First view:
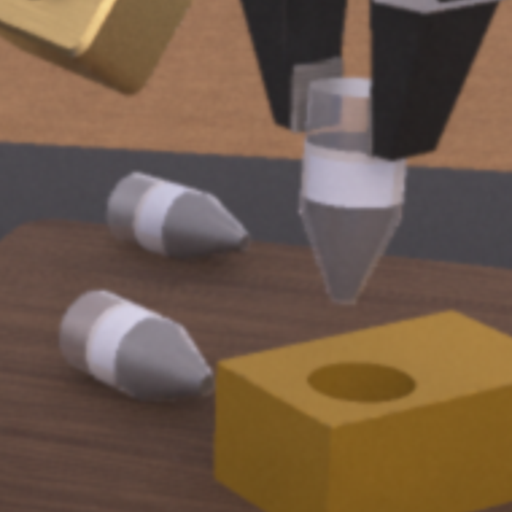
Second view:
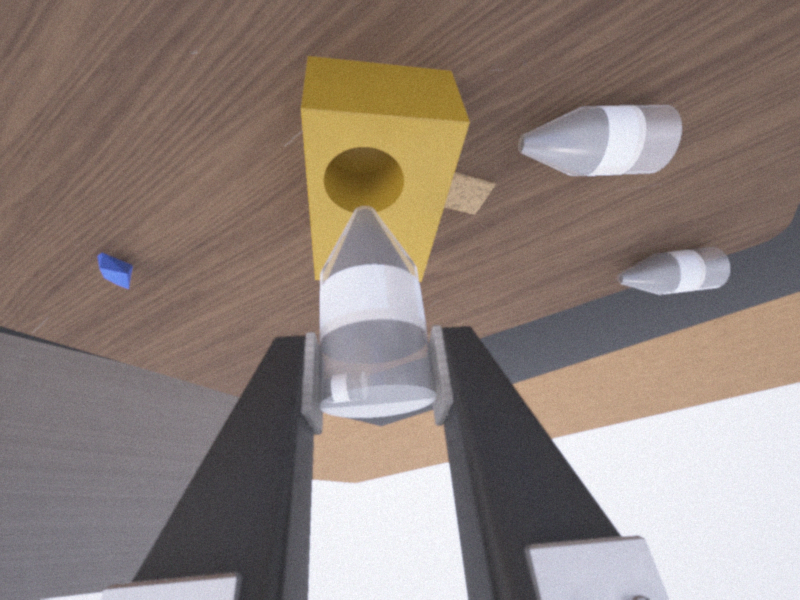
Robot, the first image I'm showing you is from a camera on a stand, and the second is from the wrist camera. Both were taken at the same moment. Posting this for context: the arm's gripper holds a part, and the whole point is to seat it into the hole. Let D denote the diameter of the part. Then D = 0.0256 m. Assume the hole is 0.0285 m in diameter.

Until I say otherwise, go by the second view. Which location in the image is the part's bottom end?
(364, 213)
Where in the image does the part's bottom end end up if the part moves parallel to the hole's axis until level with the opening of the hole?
(362, 163)
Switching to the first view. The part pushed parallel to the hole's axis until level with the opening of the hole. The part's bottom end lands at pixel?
(339, 389)
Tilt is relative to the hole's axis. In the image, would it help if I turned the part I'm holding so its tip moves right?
Yes
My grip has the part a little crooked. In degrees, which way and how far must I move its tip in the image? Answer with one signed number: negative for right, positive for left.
-2°
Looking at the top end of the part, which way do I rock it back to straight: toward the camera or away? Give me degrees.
Toward the camera, 4°
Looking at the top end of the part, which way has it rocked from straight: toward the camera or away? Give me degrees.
Away from the camera, 4°
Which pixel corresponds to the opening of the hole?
(361, 381)
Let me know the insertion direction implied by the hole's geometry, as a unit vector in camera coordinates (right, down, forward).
[0.02, 0.95, 0.32]
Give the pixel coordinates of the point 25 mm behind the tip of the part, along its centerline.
(350, 207)
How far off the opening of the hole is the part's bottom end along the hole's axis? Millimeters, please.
24.8 mm
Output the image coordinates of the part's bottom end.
(342, 300)
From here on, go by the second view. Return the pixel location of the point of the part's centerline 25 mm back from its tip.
(369, 283)
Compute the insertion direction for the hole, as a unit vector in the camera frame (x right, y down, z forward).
[-0.08, -0.82, 0.57]
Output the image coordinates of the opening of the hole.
(364, 183)
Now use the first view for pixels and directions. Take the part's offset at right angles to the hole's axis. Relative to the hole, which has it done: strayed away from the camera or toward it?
toward
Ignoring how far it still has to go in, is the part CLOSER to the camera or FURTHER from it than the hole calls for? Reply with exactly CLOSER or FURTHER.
CLOSER
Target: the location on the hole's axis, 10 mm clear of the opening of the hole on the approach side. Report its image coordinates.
(363, 346)
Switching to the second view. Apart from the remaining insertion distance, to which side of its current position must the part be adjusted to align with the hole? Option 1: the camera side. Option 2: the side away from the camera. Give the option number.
2
